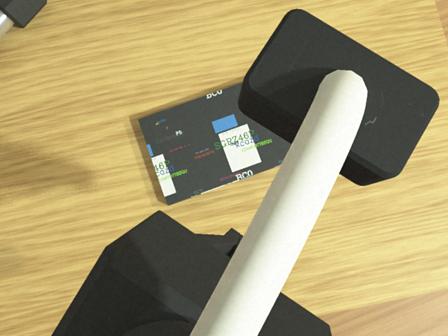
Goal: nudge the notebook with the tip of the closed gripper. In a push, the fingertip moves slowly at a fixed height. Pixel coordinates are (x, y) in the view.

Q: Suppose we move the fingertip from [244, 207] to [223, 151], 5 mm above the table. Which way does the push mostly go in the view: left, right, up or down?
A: up

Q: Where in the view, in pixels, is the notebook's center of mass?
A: [220, 138]

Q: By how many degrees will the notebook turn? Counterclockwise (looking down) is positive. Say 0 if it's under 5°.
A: 0
